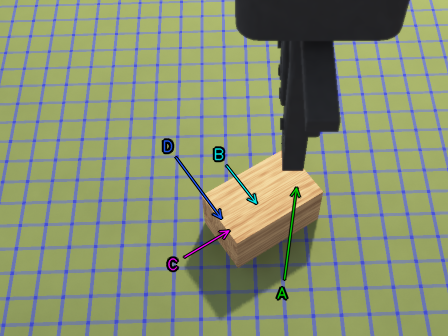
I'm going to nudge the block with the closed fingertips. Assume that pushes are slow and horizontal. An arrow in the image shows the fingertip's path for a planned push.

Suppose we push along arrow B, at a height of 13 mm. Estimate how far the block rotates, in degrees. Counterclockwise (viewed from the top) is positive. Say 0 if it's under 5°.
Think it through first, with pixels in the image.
The push goes from (226, 165) to (256, 203).
In the image, it goes mostly down.
The center of mass is at (261, 207). Projected to the push's height, it's at (261, 212).
The push's line passes through the center of mass.
Pushing down, through the center of mass, slides it with almost no turn.
Answer: 0
